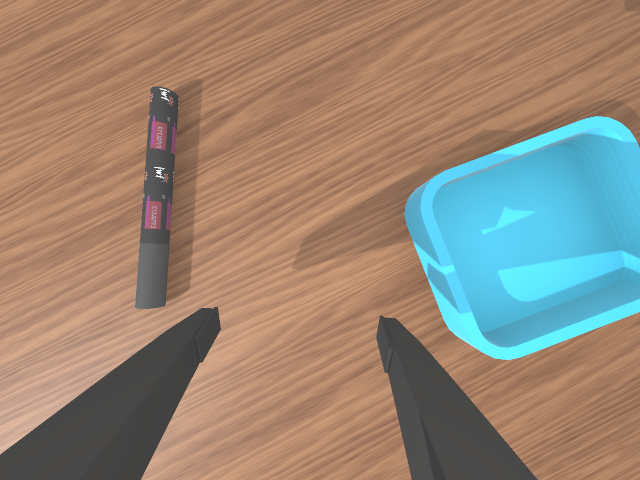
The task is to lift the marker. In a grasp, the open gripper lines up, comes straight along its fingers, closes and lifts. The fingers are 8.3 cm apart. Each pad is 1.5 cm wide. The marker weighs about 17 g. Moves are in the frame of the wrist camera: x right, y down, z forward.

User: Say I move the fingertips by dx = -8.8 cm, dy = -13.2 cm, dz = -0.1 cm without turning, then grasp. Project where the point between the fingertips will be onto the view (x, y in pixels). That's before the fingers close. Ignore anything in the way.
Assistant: [128, 69]

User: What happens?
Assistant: The fingers miss it, and close on air.
